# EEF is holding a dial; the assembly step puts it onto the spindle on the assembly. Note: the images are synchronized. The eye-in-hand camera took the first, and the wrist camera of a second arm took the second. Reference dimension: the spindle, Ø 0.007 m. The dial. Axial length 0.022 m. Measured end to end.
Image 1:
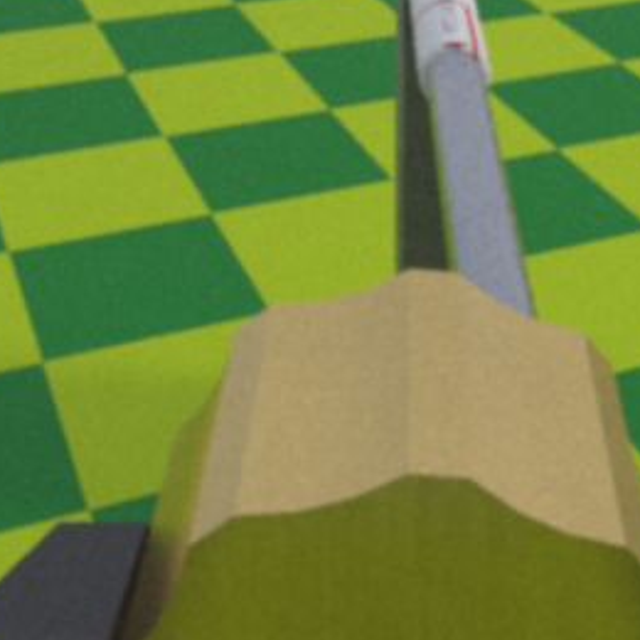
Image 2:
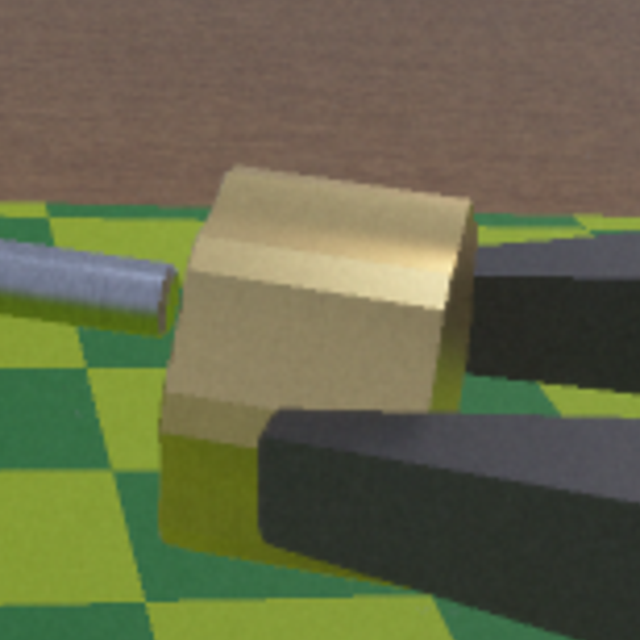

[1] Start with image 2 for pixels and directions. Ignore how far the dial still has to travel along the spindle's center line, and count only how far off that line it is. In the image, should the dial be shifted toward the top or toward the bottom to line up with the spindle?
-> Toward the top
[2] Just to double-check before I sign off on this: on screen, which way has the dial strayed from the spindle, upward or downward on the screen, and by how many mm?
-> Downward, 4.4 mm
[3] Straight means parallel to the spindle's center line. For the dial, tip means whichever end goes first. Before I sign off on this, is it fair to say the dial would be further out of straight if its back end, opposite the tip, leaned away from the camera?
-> No
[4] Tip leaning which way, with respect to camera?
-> Away from the camera.
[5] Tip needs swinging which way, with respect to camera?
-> Toward the camera.
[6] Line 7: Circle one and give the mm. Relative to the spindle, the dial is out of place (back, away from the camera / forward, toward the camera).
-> Forward, toward the camera, 7.1 mm
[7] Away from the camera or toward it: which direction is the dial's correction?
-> Away from the camera.
